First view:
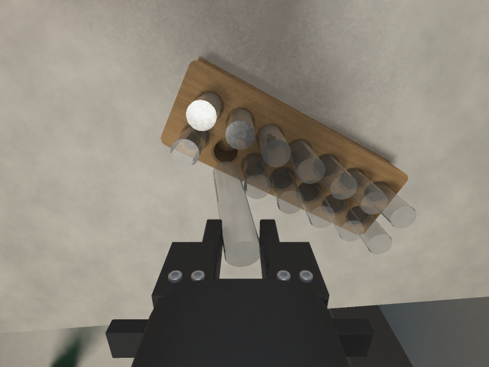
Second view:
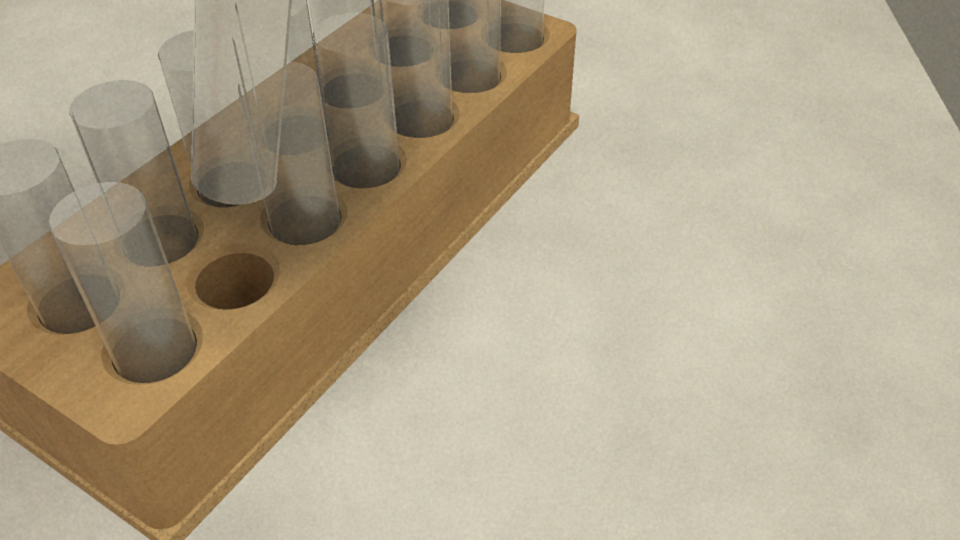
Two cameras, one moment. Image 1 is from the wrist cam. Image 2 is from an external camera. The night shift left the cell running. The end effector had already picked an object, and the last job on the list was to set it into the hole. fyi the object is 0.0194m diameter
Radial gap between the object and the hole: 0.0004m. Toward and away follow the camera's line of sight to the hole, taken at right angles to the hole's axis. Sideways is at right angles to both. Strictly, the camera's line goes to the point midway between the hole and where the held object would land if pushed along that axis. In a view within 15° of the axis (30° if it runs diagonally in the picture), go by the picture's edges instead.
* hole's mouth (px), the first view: (225,152)
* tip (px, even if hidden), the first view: (225,171)
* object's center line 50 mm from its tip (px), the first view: (235,216)
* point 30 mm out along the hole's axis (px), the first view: (223,164)
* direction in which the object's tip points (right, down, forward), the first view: [-0.17, -0.57, 0.80]
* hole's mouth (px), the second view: (233,275)
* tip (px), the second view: (234,183)
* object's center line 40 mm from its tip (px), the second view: (242,24)
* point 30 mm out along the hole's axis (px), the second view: (207,187)
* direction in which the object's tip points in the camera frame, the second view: [-0.20, 0.78, 0.60]
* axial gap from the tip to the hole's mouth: 30.6 mm
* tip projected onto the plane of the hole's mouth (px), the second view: (257,272)
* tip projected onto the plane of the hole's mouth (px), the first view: (227,158)
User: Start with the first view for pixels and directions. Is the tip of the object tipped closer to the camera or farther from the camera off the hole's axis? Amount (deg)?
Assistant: closer, 9.5 degrees
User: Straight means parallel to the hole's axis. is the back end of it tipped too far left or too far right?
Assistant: right
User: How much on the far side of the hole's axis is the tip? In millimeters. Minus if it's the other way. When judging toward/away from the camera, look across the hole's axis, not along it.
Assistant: 5.6
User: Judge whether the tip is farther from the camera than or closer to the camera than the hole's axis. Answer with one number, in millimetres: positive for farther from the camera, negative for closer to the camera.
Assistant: 5.6
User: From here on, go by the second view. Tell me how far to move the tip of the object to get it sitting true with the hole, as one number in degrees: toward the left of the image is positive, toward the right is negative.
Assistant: -14.3°
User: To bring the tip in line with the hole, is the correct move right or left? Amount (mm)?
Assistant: left, 6.0 mm
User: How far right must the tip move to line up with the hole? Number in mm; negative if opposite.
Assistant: -6.0
